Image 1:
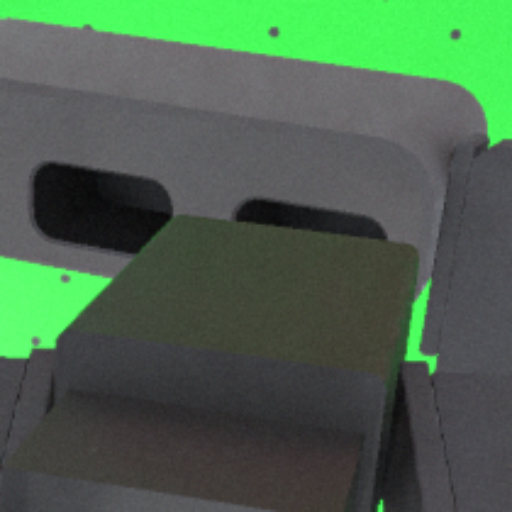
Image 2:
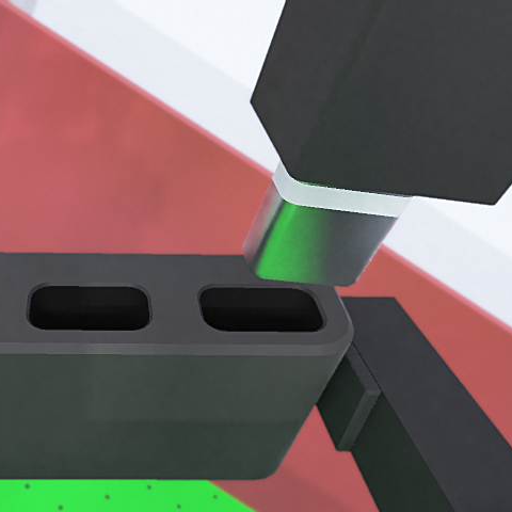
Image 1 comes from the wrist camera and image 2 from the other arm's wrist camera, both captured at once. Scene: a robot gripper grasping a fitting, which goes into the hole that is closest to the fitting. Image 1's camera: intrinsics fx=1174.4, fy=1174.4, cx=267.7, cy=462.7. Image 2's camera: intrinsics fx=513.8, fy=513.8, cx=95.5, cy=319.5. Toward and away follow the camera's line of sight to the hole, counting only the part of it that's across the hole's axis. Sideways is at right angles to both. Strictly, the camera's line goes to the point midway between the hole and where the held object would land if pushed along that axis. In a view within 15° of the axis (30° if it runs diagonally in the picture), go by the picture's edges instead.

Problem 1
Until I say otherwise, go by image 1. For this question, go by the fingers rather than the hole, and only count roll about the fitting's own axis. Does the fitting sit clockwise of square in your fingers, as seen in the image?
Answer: Yes
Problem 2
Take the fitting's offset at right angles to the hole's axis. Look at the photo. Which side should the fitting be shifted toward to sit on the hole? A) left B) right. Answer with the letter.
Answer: A
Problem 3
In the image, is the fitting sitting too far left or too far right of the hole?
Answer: Right
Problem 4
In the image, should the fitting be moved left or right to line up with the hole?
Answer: Left
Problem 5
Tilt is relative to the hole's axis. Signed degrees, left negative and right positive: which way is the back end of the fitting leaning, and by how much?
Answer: +7°
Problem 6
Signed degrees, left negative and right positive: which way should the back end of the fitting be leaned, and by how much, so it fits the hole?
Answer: -7°
